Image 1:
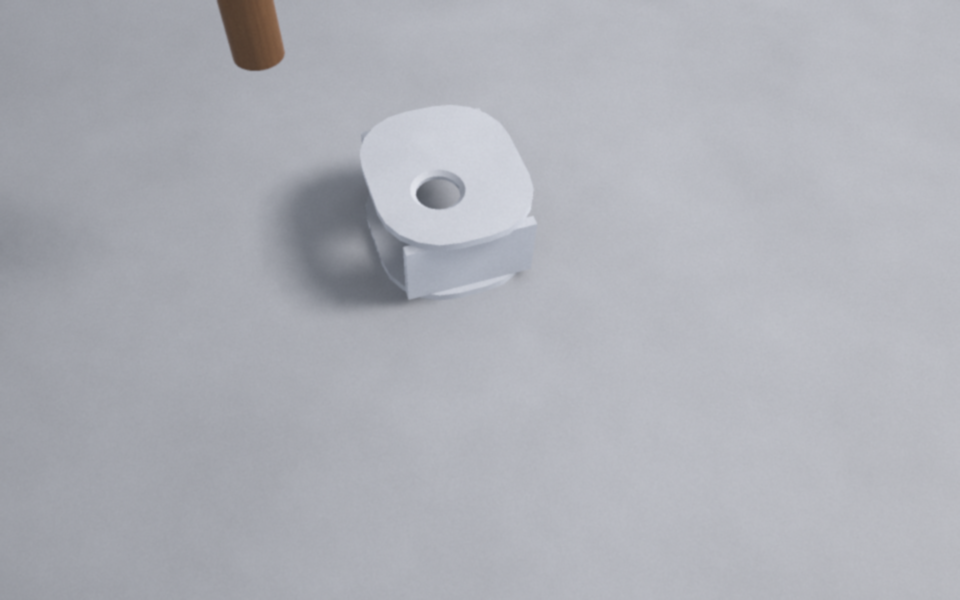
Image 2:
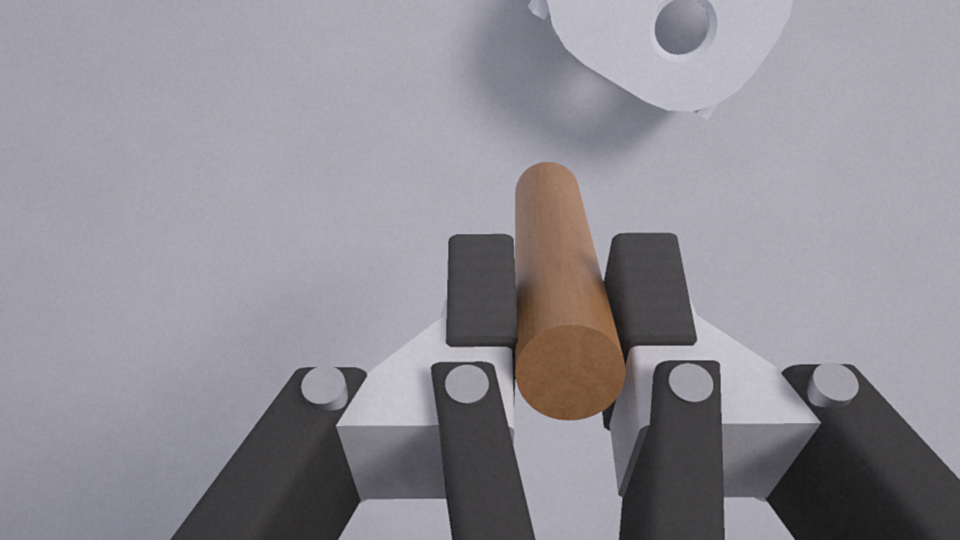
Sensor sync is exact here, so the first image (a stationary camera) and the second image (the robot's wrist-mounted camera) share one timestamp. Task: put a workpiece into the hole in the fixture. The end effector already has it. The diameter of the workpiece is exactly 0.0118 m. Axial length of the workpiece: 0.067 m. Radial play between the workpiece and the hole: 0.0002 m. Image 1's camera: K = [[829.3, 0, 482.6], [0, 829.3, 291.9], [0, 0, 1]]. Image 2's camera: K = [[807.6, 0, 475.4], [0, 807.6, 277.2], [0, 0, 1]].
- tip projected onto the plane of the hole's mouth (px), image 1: (286, 179)
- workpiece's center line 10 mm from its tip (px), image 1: (249, 17)
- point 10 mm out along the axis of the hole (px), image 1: (437, 163)
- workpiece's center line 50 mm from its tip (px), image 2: (561, 306)
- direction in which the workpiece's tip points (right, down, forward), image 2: [0.04, -0.39, 0.92]
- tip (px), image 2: (547, 193)
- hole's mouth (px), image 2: (683, 27)
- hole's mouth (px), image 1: (437, 189)
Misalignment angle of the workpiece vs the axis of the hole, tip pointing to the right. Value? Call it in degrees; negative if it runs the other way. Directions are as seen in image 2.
2.3
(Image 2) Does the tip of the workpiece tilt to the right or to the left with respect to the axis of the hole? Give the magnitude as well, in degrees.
right, 2.3°
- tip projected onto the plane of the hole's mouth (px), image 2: (533, 141)
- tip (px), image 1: (258, 54)
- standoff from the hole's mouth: 4.13 cm
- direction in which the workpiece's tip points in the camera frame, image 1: [-0.01, 0.61, 0.79]
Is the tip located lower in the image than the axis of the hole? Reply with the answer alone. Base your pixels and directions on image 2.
yes
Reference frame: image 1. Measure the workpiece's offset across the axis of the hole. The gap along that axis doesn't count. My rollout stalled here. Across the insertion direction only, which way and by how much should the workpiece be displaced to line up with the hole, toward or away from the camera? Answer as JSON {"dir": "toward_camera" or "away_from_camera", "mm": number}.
{"dir": "toward_camera", "mm": 8.8}
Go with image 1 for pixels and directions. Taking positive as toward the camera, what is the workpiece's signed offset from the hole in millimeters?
-8.8 mm
